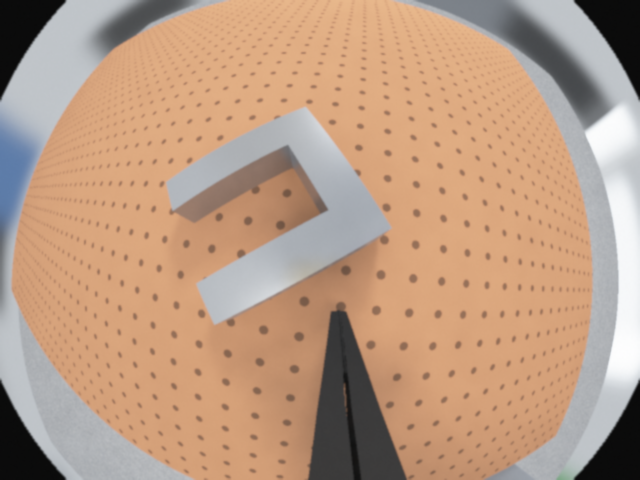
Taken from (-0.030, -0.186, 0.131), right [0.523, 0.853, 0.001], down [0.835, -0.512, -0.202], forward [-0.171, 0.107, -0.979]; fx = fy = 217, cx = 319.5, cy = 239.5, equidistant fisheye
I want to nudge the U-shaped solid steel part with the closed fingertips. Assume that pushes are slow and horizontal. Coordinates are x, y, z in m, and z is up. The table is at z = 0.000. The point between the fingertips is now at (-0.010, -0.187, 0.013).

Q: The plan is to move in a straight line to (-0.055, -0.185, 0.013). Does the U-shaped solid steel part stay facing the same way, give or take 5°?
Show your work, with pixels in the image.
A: The push goes from (337, 315) to (298, 245).
In the image, it goes mostly up.
The center of mass is at (276, 201).
The push's line passes through the center of mass.
Pushing up, through the center of mass, slides it with almost no turn.
Answer: Yes.
